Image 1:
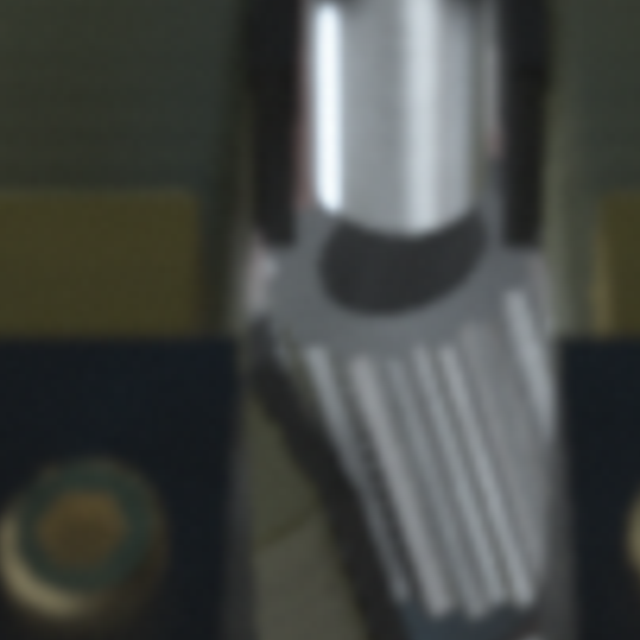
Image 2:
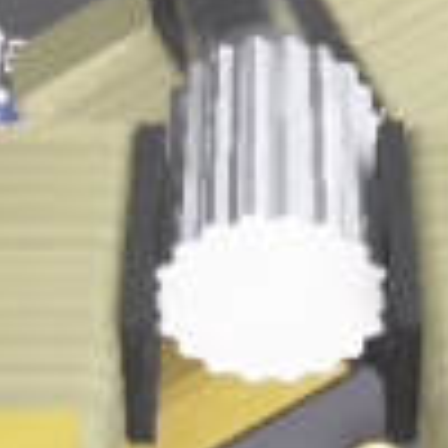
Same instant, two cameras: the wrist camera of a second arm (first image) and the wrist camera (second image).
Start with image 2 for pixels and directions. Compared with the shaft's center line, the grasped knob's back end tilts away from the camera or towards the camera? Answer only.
Away
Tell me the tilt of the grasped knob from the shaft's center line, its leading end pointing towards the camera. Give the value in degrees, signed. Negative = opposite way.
7
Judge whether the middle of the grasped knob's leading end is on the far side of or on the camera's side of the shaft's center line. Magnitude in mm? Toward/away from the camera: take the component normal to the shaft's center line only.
0.0 mm
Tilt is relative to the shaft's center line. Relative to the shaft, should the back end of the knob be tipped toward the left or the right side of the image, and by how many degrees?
Toward the right side, 13 degrees
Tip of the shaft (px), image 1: (401, 163)
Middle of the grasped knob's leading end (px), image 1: (402, 250)
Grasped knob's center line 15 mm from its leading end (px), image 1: (470, 463)
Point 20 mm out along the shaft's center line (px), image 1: (404, 439)
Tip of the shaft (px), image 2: (255, 76)
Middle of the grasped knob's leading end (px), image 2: (270, 117)
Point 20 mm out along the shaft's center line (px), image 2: (309, 229)
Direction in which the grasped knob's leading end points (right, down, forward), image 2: [0.00, -0.53, 0.85]
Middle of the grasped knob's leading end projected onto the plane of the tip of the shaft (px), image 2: (255, 76)
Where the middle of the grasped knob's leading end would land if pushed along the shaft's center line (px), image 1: (401, 163)
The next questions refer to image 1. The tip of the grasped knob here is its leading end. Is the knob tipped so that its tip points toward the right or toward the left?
Its tip points toward the left.
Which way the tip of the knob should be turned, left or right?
It should be turned to the right.
